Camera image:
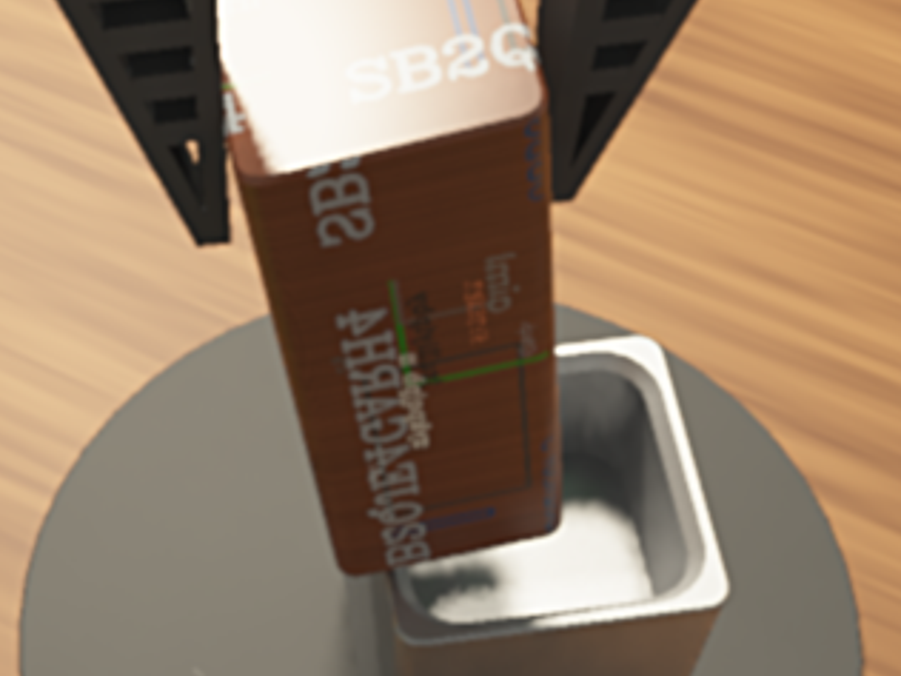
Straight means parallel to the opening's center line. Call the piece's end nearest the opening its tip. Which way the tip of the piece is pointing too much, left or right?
It points too much to the right.
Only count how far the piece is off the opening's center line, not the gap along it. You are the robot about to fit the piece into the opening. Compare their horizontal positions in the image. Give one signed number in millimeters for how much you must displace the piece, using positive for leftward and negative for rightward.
-13.8 mm
